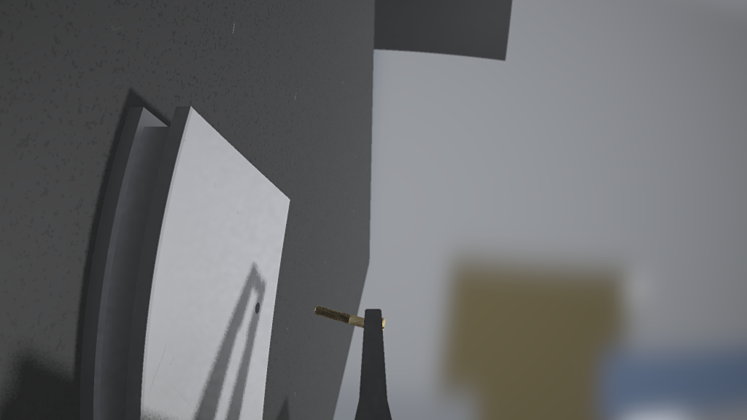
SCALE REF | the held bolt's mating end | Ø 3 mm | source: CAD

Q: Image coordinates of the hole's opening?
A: (257, 308)
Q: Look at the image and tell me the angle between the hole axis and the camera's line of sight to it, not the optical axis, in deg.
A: 69.3
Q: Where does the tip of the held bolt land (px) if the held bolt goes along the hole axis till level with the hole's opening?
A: (260, 301)
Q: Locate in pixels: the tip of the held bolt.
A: (316, 309)
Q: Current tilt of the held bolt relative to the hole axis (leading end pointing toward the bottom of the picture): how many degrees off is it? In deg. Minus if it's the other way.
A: -7.8
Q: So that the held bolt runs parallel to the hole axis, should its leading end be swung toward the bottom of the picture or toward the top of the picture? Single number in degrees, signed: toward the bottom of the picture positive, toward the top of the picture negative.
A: 7.8
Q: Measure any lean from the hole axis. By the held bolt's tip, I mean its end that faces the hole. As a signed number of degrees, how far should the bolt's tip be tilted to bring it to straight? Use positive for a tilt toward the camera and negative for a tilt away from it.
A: +5.0°
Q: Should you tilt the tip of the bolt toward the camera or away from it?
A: toward
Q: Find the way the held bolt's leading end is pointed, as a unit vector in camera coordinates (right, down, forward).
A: [-0.95, -0.20, 0.22]
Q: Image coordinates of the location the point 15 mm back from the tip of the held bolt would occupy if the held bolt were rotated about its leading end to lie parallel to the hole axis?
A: (366, 316)
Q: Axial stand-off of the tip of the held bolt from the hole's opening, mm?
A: 17.7 mm
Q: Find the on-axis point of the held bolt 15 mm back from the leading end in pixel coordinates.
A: (364, 323)
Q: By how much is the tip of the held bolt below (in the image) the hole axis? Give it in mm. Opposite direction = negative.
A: -2.3
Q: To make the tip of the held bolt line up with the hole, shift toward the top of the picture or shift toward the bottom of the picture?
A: down
